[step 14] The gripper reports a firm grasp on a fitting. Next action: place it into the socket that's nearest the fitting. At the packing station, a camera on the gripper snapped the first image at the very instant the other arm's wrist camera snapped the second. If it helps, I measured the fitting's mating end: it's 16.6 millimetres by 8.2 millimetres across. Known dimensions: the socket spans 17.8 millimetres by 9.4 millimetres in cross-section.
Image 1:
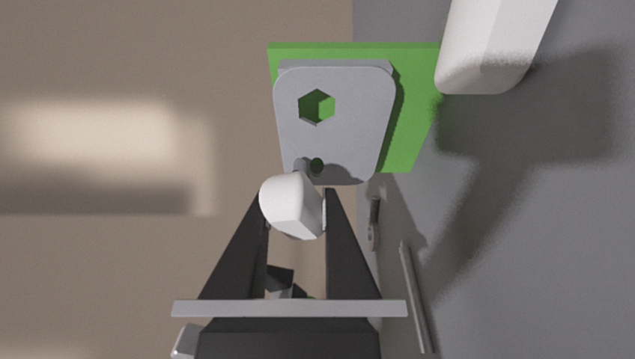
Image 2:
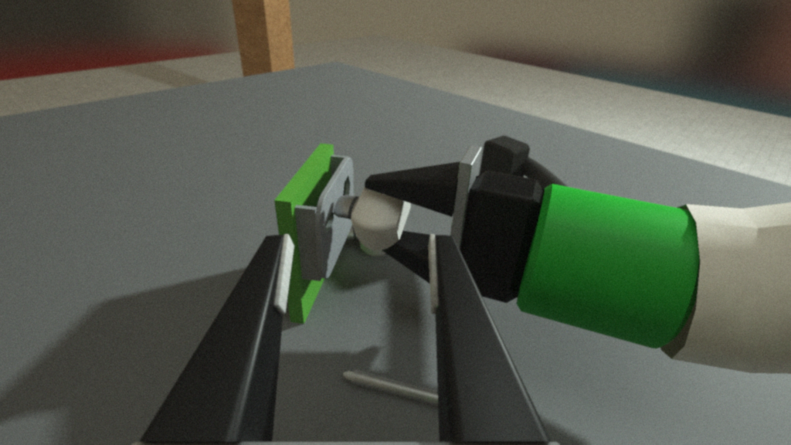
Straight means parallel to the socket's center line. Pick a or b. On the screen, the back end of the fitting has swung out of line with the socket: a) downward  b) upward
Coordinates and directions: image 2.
a
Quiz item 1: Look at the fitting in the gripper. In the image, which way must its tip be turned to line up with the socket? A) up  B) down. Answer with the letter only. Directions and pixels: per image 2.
B
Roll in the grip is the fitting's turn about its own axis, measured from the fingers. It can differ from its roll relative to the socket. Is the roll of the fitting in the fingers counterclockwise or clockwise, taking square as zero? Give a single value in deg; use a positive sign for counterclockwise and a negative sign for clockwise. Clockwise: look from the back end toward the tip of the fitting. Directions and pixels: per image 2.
20
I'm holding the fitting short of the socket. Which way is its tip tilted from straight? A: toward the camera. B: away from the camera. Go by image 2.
B
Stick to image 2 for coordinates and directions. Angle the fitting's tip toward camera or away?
toward
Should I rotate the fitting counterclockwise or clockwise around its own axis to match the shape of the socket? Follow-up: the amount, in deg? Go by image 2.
clockwise, 20°
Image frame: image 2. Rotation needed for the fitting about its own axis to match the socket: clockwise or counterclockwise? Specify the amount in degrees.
clockwise, 20°
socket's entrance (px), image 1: (316,167)
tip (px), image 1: (302,164)
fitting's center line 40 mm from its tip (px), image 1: (295,228)
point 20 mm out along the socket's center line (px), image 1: (316,192)
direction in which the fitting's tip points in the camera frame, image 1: [0.05, -0.84, 0.54]
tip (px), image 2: (337,205)
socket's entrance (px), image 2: (329,222)
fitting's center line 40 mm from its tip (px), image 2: (401,214)
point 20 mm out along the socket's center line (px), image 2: (362,226)
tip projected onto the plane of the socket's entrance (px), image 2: (332,204)
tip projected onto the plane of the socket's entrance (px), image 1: (302,160)
